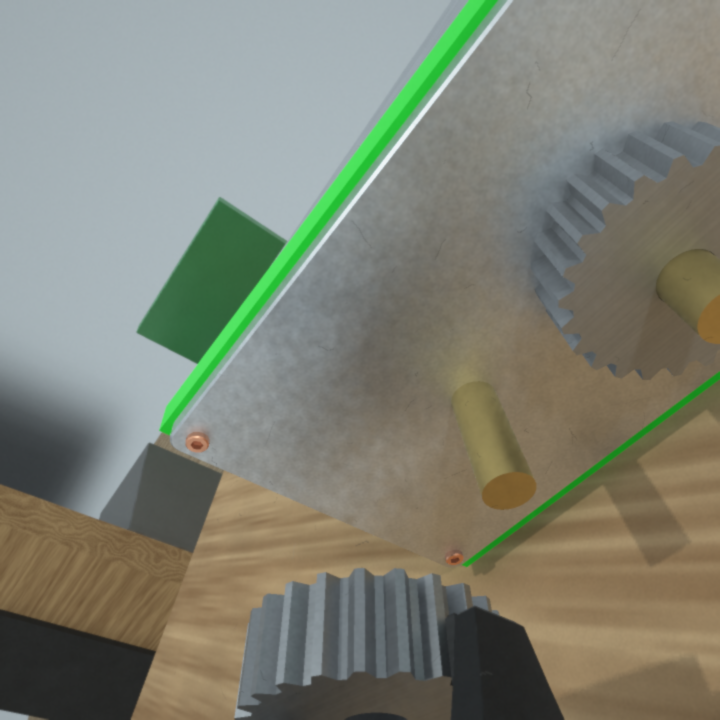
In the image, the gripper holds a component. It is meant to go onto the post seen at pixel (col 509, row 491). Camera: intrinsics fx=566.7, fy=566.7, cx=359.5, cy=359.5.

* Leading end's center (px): (373, 629)
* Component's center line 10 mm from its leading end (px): (375, 693)
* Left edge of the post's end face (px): (481, 497)
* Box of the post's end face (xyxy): [481, 472, 536, 509]
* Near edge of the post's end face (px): (507, 473)
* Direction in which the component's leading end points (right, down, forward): [0.00, -0.67, 0.74]
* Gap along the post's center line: 16 mm
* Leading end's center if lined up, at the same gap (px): (538, 566)
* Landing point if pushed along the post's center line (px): (365, 551)

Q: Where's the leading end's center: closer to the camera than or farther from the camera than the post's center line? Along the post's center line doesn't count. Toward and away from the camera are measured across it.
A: Farther

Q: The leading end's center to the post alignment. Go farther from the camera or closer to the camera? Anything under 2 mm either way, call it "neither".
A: Closer

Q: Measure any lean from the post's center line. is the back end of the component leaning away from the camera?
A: yes

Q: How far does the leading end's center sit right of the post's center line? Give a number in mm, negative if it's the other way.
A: -29

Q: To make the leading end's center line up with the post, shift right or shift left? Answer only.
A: Right

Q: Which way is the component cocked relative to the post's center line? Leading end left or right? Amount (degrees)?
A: Right, 6°

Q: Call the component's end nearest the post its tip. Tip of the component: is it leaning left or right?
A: Right.
